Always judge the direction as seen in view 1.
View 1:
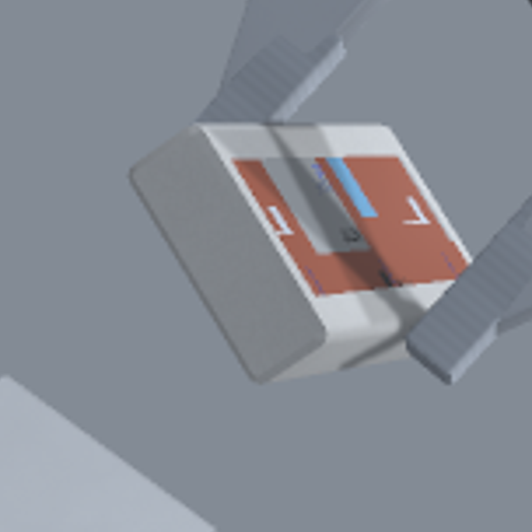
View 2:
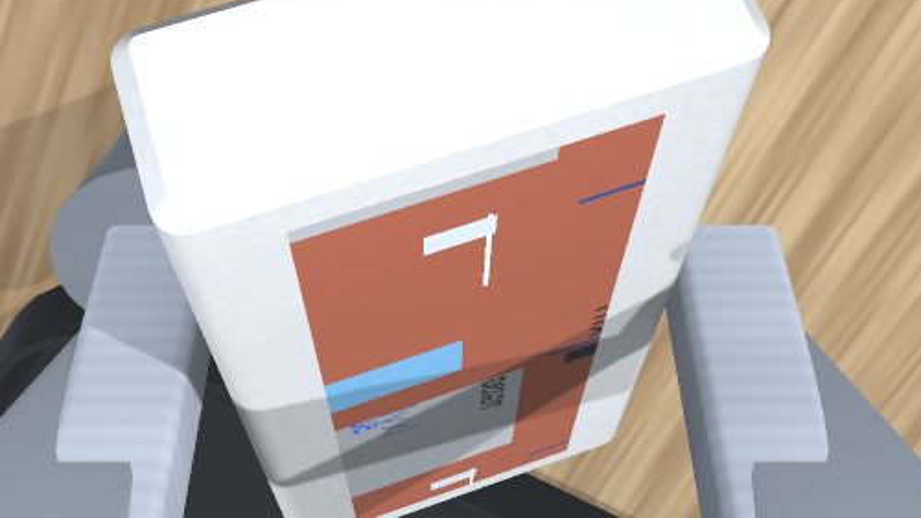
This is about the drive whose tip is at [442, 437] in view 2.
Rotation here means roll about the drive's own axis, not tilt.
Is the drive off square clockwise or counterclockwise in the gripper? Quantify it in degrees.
19 degrees clockwise
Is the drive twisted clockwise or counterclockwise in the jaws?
Clockwise
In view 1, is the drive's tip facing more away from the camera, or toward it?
Toward
